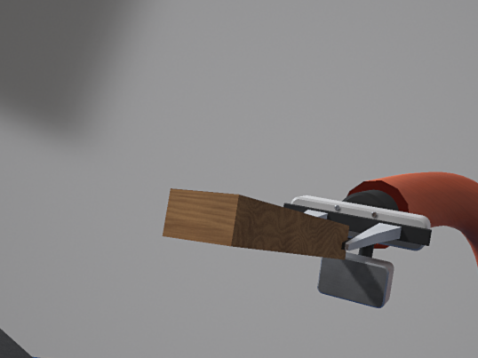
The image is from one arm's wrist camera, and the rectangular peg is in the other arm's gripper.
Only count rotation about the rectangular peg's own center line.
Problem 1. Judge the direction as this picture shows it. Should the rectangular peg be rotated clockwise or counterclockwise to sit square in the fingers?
clockwise
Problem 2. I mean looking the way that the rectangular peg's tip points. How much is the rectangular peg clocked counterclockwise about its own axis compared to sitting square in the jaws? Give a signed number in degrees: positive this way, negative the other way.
-4
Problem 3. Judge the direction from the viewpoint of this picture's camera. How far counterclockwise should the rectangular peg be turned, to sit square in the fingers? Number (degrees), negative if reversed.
-4
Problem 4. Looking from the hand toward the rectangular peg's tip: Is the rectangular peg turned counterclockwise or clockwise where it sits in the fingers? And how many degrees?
clockwise, 4 degrees
